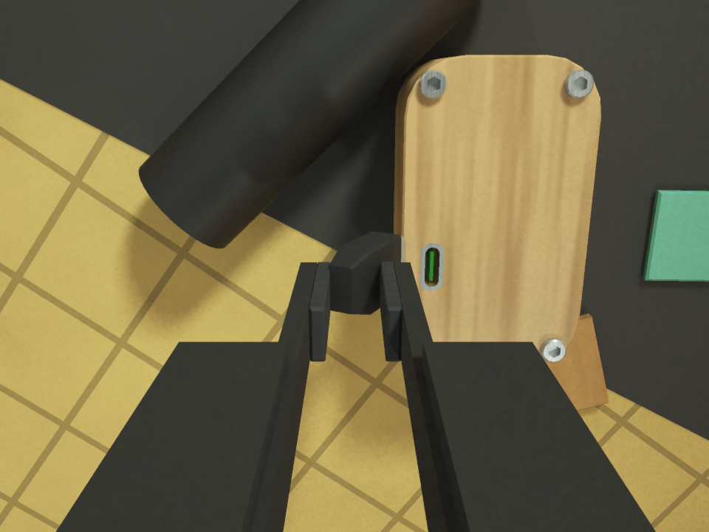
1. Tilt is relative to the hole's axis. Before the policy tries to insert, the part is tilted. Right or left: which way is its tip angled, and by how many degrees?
Right, 27 degrees
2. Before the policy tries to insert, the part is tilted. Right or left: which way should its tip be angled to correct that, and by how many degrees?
Left, 27 degrees
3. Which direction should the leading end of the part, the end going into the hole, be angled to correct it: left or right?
left
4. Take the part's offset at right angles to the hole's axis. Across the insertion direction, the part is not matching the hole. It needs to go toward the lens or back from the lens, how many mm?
Back from the lens, 5.1 mm.
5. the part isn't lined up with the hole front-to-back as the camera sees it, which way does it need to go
back, away from the camera
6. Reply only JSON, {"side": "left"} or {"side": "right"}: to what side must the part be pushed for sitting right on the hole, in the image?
{"side": "right"}
